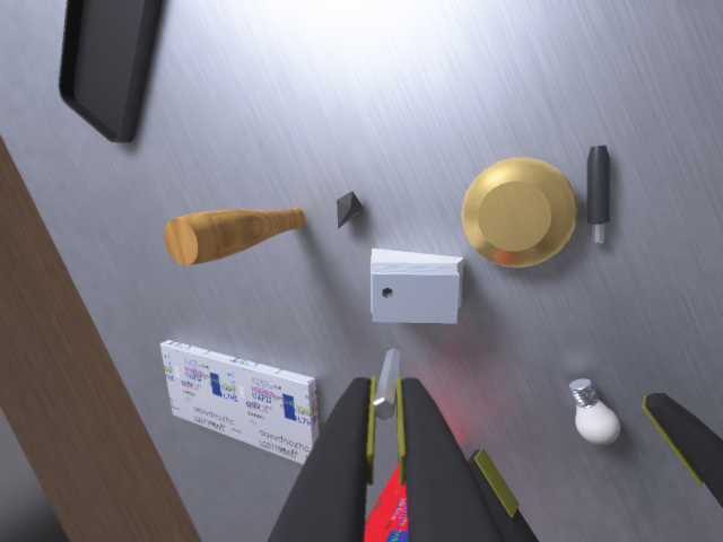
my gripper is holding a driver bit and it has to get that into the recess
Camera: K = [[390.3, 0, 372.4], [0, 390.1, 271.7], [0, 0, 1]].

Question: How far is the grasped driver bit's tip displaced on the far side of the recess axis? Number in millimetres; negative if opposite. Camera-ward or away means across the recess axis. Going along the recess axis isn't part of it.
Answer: 4
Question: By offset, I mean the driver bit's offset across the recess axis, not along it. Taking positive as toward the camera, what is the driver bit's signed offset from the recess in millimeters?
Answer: -4 mm
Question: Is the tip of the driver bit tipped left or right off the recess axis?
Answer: Right
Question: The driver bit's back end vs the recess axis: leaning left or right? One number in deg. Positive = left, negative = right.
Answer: 4
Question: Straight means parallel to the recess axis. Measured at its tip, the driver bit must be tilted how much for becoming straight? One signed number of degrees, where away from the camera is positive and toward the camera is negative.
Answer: -11°
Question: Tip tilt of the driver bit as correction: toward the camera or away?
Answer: As correction, the tip should be tilted 11° toward the camera.
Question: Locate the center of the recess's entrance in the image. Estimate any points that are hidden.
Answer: (387, 292)
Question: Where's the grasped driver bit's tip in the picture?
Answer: (394, 355)
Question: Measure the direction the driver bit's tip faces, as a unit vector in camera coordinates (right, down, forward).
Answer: [0.11, -0.09, 0.99]
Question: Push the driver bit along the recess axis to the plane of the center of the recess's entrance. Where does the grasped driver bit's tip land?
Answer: (394, 300)
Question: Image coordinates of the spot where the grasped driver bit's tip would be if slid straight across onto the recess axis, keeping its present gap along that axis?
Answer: (384, 345)
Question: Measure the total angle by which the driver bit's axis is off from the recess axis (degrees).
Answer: 11°
